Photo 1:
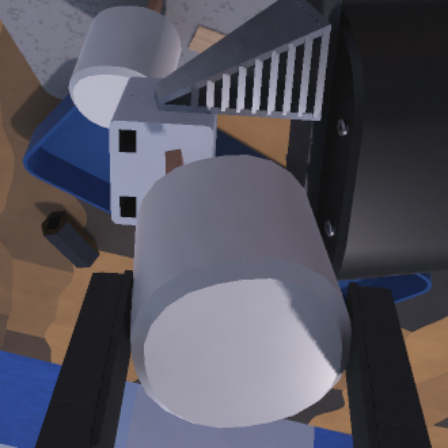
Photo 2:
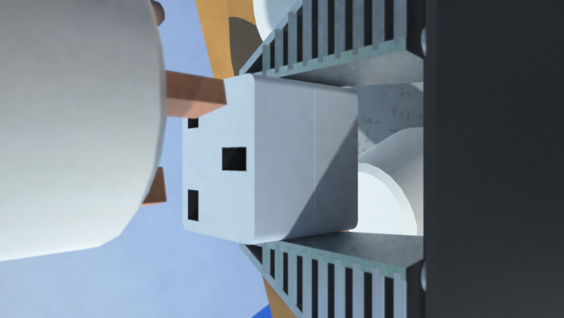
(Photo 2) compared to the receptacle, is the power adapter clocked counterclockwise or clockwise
counterclockwise
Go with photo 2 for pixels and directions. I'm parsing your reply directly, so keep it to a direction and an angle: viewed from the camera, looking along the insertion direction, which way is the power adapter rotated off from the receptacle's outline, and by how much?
counterclockwise 12°
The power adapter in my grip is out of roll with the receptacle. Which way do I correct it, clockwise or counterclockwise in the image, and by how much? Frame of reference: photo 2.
Clockwise, by 12°.
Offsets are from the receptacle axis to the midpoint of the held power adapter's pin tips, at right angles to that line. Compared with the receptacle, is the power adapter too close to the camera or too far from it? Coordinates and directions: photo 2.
Too close
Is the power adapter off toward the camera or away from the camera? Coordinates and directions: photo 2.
toward the camera
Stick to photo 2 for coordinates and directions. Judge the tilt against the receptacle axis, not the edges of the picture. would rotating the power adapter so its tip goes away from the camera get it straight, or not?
no
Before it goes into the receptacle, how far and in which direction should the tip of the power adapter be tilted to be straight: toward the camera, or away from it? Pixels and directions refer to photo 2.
7° toward the camera
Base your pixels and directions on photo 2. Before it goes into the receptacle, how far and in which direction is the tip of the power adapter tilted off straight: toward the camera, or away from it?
7° away from the camera
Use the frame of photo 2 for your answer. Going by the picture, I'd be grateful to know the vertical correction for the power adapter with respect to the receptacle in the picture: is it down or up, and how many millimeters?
Down, 9 mm
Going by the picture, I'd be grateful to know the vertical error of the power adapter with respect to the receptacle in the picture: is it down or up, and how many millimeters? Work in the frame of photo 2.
Up, 9 mm
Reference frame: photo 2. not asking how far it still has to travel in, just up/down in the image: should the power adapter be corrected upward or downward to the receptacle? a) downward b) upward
a
